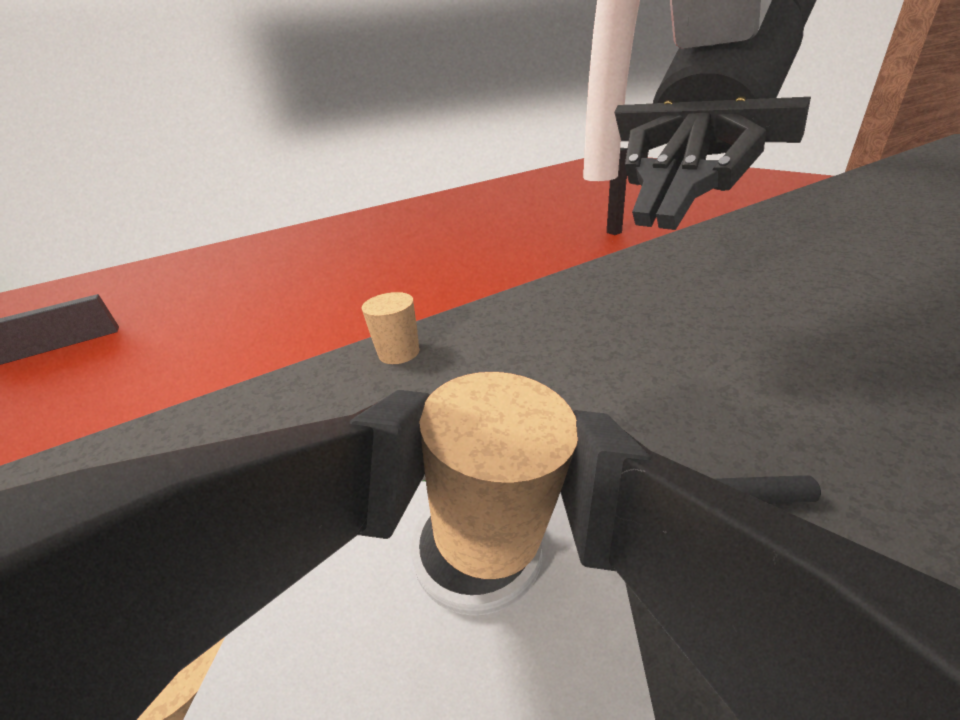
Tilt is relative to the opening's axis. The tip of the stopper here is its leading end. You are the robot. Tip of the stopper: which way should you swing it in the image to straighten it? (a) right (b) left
a
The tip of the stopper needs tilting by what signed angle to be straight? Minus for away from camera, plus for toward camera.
+3°
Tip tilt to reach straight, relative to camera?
3° toward the camera.
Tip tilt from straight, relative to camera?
3° away from the camera.
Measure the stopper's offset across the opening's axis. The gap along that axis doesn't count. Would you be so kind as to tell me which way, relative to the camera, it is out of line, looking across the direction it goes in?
Toward the camera
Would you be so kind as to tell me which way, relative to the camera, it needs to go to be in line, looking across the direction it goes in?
Away from the camera
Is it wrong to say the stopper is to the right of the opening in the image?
No
